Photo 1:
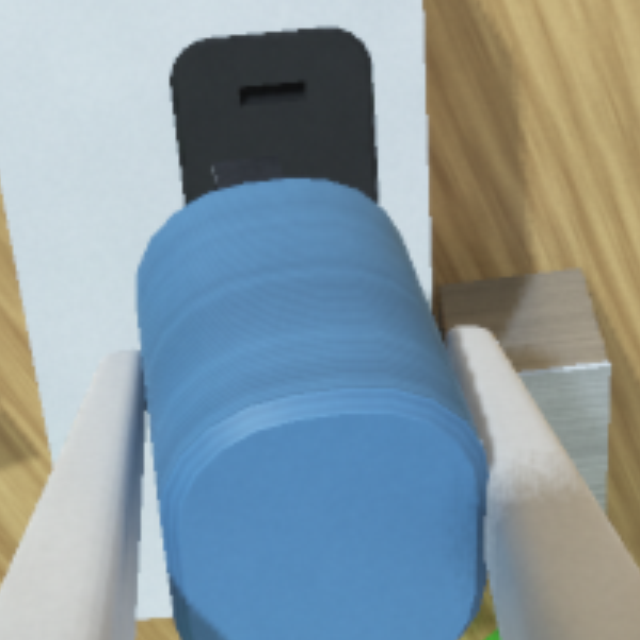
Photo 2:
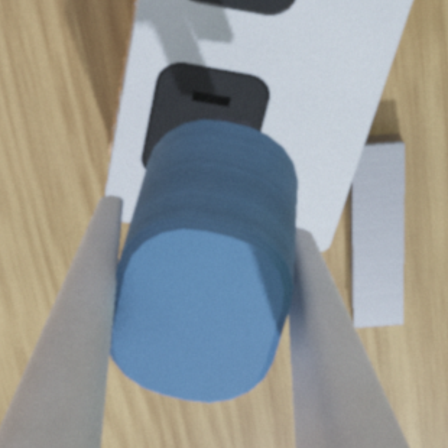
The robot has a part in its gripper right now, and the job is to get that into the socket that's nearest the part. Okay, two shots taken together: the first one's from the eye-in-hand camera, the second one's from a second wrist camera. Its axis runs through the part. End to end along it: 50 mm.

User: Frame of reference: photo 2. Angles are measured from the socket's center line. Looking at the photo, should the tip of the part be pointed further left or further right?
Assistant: It should be pointed further left.
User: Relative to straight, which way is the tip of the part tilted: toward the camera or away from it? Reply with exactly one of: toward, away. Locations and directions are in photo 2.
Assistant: away
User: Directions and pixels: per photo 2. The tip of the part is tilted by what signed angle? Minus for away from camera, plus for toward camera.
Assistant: -8°
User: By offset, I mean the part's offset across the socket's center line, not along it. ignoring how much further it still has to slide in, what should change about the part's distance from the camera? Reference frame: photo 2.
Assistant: make it farther
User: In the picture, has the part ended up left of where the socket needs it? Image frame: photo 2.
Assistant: No
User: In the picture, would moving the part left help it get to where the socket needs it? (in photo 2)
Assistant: Yes
